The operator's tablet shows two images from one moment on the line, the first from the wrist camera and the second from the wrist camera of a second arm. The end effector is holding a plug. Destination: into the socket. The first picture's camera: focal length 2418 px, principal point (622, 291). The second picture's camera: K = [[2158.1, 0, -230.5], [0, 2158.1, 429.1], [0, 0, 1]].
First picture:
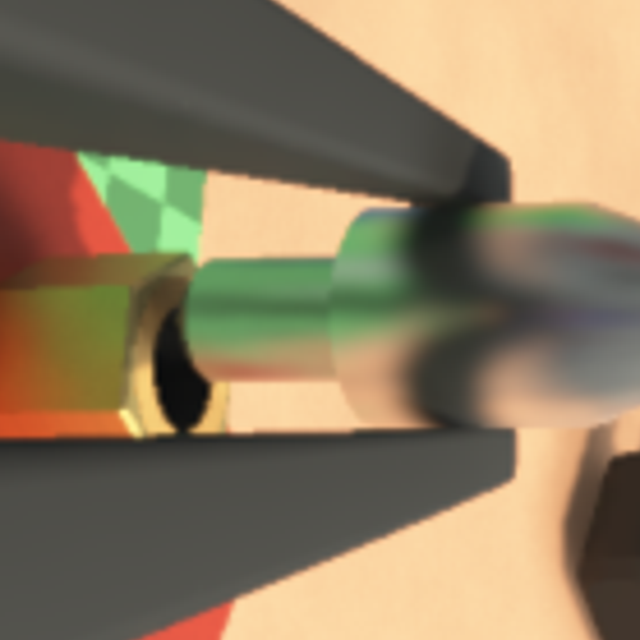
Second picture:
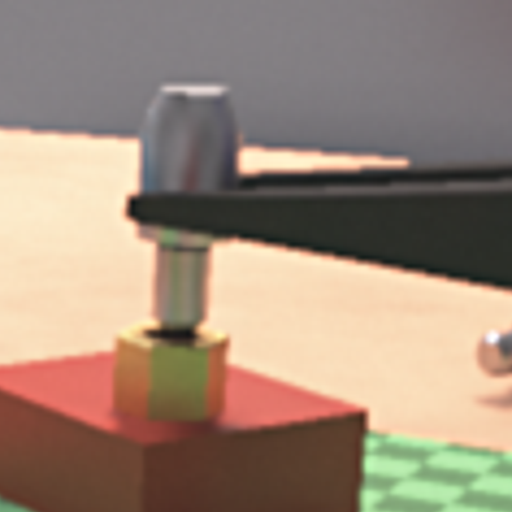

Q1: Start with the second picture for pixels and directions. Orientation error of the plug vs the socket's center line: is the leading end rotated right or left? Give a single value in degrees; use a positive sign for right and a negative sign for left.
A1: -0.2
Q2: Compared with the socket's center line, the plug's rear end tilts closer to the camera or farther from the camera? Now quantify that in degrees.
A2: Farther, 0.9 degrees
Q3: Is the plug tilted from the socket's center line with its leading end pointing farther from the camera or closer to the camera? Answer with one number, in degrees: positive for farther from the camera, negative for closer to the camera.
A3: -0.9
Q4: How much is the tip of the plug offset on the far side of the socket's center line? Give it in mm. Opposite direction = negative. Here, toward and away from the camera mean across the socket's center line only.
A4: -3.7
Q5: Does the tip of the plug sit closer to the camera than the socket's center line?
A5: Yes
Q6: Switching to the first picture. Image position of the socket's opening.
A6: (183, 369)
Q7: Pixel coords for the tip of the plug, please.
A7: (199, 320)
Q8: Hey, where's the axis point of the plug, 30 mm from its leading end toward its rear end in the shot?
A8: (590, 313)
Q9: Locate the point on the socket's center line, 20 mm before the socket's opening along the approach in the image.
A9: (435, 363)
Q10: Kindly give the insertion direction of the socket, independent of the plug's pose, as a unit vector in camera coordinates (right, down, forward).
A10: [-0.95, 0.03, 0.31]
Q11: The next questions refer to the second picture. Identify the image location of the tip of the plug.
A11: (178, 326)
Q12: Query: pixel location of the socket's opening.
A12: (172, 334)
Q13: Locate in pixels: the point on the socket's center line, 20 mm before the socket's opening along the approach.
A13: (180, 209)
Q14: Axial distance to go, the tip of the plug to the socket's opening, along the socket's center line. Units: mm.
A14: 2.2 mm
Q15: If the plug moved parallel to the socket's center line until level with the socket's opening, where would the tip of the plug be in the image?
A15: (178, 339)
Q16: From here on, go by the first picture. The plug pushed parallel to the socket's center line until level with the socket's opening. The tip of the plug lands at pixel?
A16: (172, 321)
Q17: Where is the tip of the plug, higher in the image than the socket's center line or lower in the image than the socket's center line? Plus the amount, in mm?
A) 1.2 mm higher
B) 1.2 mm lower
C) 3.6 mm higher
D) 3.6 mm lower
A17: C
